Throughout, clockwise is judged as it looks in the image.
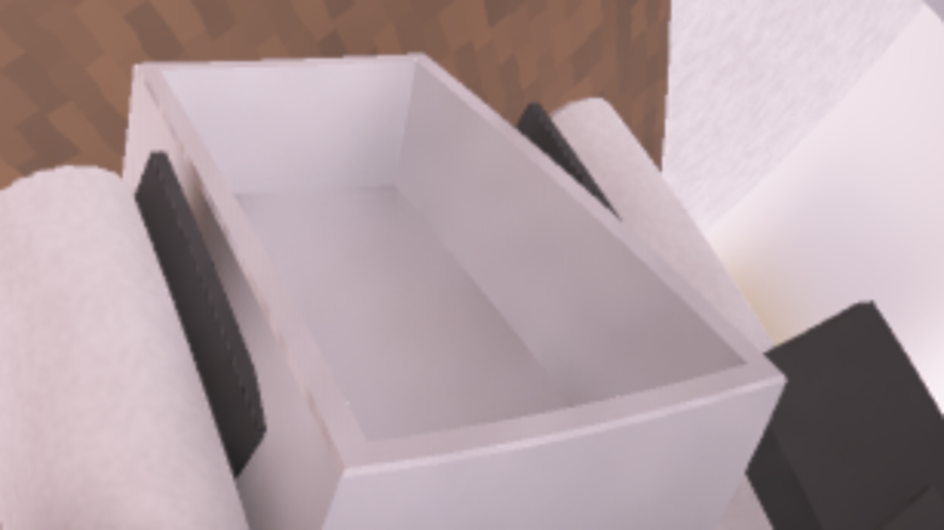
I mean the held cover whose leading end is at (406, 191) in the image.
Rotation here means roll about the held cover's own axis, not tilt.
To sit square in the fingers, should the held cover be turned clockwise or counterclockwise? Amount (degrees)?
counterclockwise, 11°

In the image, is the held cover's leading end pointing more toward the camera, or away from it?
toward

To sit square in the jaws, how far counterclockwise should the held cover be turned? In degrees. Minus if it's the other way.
11
